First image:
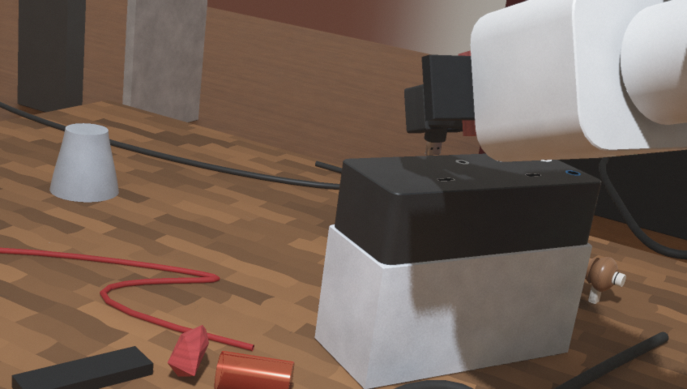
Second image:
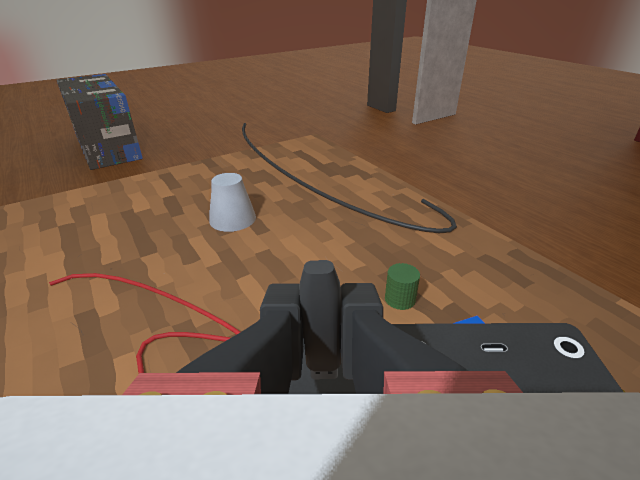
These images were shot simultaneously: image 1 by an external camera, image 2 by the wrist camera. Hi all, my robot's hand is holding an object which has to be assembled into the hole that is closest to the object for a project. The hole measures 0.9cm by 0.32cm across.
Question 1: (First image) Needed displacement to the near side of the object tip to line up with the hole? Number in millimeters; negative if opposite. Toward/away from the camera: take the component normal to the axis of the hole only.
-1.9
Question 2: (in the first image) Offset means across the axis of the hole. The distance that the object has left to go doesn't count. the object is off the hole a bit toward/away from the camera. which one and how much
toward, 1.9 mm
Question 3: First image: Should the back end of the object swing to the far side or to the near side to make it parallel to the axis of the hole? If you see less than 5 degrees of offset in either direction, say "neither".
neither
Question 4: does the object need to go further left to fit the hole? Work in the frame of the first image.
no
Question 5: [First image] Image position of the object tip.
(432, 154)
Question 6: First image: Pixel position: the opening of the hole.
(445, 179)
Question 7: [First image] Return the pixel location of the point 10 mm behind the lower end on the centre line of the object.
(435, 134)
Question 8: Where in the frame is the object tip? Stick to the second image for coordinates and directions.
(324, 376)
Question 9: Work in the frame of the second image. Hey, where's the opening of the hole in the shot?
(348, 409)
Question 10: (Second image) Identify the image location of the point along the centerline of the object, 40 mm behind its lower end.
(319, 277)
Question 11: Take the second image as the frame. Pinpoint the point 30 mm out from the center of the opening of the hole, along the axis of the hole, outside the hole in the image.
(352, 344)
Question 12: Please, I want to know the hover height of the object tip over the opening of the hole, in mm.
11.9 mm
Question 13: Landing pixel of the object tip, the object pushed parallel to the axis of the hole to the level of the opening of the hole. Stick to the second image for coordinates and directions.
(324, 399)
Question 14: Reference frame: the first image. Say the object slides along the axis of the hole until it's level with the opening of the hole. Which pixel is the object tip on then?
(428, 177)
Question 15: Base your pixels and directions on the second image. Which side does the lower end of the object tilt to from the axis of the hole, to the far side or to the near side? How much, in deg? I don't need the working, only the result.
far side, 1.7 degrees
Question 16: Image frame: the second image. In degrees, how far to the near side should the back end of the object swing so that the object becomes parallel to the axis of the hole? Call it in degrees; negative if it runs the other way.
-1.7
